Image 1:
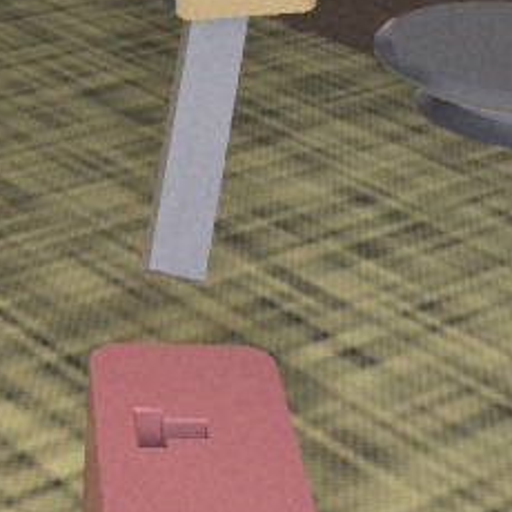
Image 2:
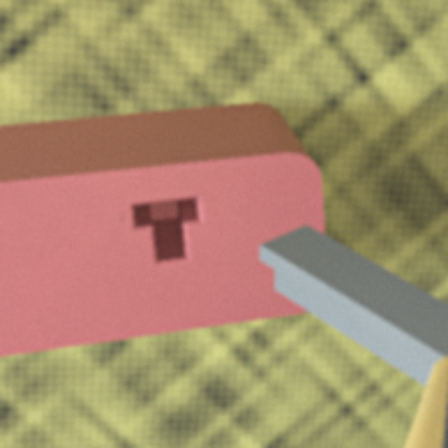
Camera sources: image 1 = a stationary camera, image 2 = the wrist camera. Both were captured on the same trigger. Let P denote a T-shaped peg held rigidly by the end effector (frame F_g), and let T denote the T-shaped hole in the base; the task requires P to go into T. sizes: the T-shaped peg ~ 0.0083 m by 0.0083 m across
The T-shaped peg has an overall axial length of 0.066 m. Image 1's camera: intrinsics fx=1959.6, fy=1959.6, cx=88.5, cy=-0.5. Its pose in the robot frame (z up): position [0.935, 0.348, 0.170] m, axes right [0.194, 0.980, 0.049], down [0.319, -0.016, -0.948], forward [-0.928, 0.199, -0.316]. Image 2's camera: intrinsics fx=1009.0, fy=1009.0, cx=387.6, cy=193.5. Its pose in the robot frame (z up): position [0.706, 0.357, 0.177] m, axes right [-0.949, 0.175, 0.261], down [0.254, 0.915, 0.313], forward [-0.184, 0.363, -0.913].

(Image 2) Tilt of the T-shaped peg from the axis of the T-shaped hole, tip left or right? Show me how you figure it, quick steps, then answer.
Tip at (283, 260)
20 mm back along its center line: (387, 322)
If it were straight, that would be at (311, 321)
The difference has a component of 75.3 px right
At about 8.1 px/mm, that's 75.3 / 8.1 = 9.3 mm
Its back end leans asin(9.3 / 20) = 28° that way, so its tip points left
Final answer: left
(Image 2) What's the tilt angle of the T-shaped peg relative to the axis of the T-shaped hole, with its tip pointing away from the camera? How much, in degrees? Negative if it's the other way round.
-17
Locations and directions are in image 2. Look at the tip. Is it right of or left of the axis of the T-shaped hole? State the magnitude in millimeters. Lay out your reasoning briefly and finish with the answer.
Tip at (283, 260), T-shaped hole at (169, 231)
Gap along the axis ≈ 15.3 mm
Pushed straight in, it lands at (267, 222)
Its miss has a component of 96.3 px right
Scale that way ≈ 6.75 px/mm
Offset = 96.3 / 6.75 = 14.3 mm
Final answer: right, 14.3 mm
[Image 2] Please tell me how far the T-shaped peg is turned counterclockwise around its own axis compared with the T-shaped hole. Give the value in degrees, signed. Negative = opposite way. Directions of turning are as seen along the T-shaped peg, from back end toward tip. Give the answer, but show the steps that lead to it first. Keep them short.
Across its tip, its midline runs from (283, 234) to (284, 285)
Matched to the T-shaped hole, that would run from (284, 234) to (283, 285)
So it's rolled about 1° counterclockwise
Final answer: 1
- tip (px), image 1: (173, 276)
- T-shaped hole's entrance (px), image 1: (172, 427)
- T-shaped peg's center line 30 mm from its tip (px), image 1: (208, 67)
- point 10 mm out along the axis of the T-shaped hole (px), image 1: (177, 361)
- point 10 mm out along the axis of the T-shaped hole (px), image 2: (173, 256)
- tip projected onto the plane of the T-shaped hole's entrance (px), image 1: (166, 373)
